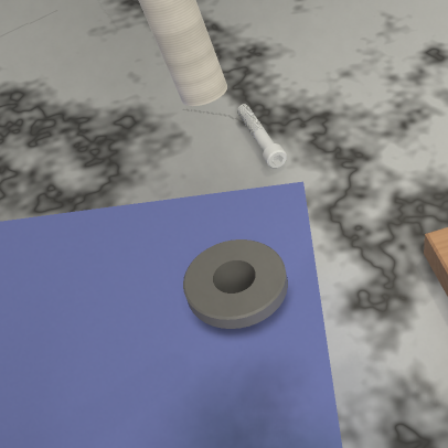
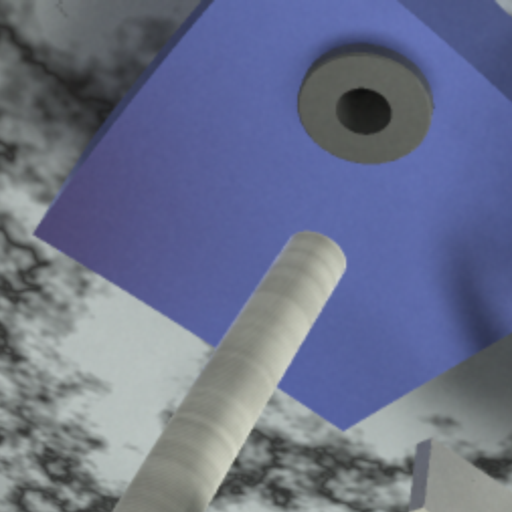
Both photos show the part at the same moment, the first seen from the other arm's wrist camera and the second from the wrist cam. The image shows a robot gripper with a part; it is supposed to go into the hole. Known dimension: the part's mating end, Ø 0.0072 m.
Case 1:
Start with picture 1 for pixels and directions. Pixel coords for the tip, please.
x=204, y=93

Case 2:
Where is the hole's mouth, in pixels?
x=234, y=276

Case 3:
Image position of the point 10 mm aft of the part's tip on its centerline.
x=178, y=27

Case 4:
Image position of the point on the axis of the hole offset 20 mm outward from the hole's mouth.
x=212, y=201

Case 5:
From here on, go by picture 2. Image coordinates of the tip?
x=316, y=256

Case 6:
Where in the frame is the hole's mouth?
x=363, y=111

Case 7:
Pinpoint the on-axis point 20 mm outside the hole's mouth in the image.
x=343, y=187

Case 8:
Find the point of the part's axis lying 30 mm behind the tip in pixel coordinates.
x=193, y=454

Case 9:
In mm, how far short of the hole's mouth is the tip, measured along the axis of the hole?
39 mm

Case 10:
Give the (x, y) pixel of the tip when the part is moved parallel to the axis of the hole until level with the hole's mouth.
x=363, y=89

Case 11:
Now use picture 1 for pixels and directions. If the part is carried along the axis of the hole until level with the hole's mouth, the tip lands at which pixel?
x=248, y=264

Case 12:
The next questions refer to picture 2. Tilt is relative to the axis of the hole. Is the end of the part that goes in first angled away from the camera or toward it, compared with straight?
toward

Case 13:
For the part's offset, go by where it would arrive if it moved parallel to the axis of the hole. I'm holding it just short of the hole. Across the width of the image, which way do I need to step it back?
To the right.

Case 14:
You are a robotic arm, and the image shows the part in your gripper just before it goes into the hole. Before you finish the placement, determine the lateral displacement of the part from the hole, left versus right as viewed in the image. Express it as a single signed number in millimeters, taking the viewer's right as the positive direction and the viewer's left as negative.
-1 mm

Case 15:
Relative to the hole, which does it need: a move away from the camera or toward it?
away

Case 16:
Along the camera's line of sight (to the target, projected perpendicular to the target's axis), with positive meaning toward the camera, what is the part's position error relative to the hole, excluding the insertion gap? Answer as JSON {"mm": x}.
{"mm": 4}

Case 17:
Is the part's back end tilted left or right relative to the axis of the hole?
left

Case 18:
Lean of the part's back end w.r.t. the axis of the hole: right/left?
left

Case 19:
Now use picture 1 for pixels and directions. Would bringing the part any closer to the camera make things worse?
No
